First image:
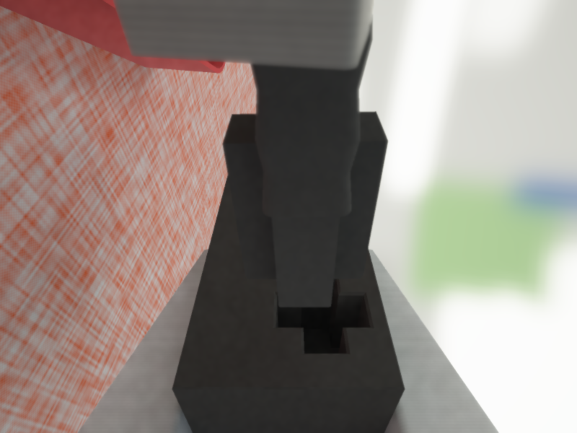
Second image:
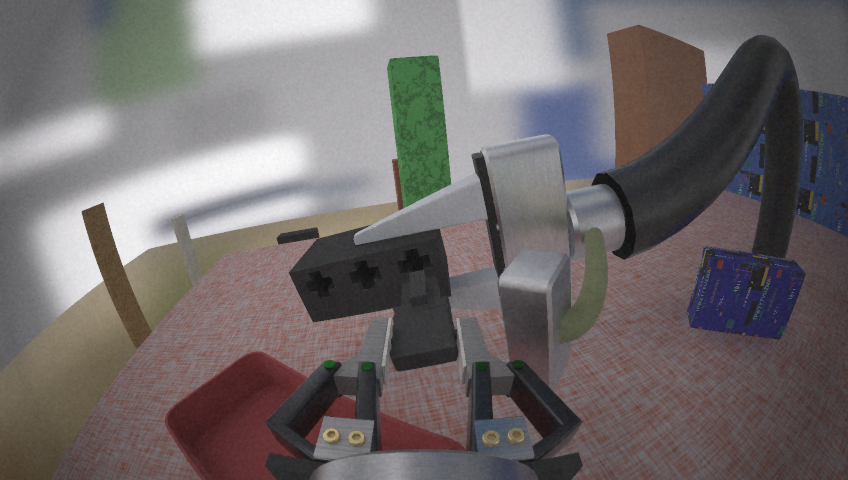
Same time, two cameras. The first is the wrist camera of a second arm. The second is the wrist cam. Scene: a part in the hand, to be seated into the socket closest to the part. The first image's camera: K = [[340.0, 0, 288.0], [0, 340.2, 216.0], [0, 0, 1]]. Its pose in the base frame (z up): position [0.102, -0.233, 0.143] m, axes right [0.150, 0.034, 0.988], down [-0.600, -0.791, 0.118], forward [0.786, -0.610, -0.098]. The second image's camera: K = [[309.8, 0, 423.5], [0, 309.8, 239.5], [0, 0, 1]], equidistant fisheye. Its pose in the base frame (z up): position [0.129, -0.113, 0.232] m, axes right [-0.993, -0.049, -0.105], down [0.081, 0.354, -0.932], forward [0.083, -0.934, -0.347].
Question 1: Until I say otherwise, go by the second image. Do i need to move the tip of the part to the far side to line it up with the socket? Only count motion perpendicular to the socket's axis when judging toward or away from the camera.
no

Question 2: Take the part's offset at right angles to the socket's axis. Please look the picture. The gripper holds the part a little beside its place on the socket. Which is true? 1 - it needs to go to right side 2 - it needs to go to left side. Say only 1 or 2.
2

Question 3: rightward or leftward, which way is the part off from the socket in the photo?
rightward

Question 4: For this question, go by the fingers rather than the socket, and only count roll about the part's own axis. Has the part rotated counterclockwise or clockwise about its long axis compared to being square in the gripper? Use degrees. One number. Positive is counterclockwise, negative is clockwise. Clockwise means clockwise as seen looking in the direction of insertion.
14

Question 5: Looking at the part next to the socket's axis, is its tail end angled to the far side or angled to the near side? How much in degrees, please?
far side, 1°

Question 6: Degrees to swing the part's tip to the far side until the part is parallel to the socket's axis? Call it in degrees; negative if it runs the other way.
1

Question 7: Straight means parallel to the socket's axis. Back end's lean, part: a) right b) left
a

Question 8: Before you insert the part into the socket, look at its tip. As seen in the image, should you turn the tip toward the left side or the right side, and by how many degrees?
The right side, 3 degrees
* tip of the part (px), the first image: (303, 261)
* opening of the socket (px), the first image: (321, 309)
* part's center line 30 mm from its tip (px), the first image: (304, 114)
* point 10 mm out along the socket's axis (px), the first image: (324, 281)
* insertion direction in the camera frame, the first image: [0.00, 0.78, 0.63]
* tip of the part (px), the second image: (421, 285)
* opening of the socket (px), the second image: (414, 264)
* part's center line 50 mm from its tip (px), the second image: (423, 338)
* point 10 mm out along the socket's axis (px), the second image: (414, 271)
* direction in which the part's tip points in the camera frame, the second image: [-0.03, -0.39, 0.92]
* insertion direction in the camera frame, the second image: [0.02, -0.38, 0.93]
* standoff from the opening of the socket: 20.0 mm
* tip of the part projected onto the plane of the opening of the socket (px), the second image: (421, 269)
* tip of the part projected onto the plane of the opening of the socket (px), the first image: (301, 322)
